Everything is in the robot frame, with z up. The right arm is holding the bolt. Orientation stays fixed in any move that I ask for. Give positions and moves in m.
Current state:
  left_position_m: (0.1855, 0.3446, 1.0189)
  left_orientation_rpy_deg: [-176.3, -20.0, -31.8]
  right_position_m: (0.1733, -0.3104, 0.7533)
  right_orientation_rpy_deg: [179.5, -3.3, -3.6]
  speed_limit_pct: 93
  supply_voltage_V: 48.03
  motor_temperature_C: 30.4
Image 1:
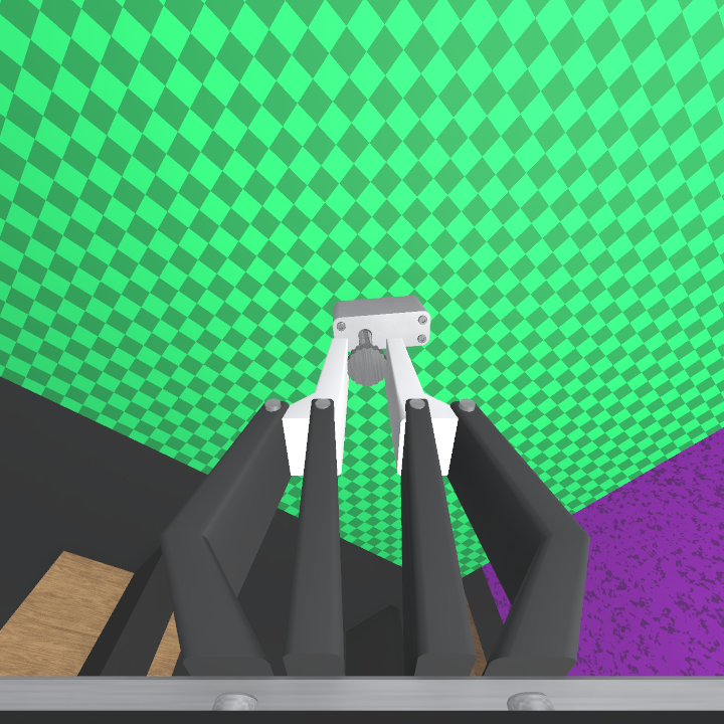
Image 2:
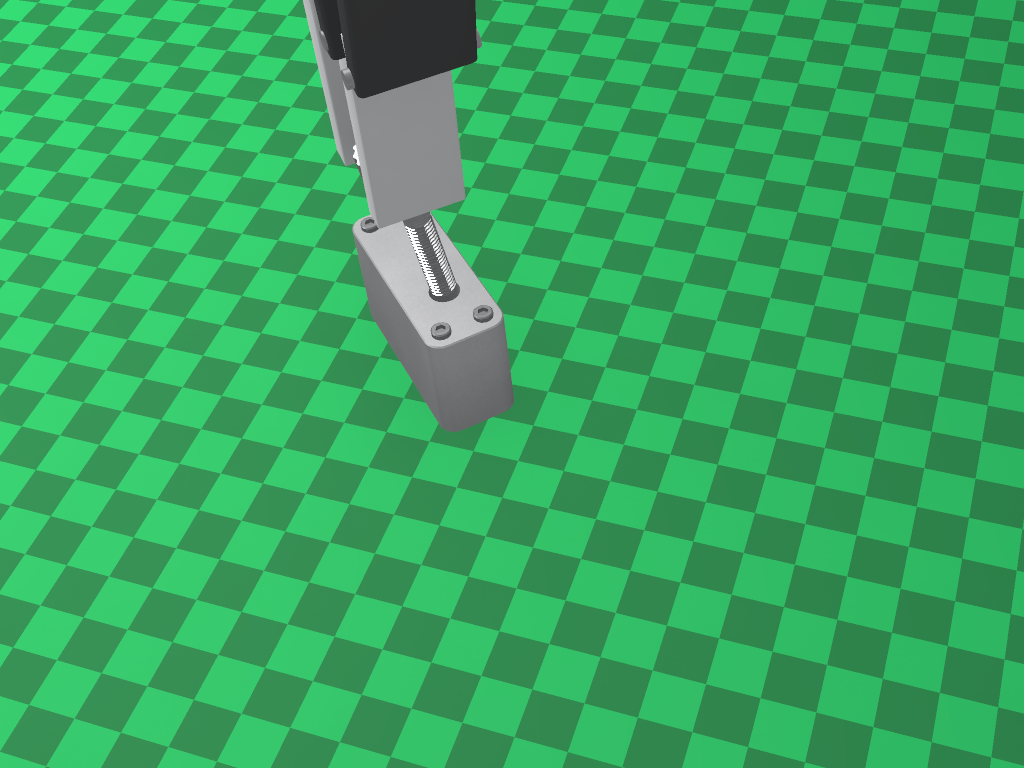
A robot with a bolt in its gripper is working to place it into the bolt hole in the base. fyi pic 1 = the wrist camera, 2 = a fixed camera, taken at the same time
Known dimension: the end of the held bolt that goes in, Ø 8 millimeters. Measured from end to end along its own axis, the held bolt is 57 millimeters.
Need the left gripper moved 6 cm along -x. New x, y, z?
(0.1255, 0.3446, 1.0189)
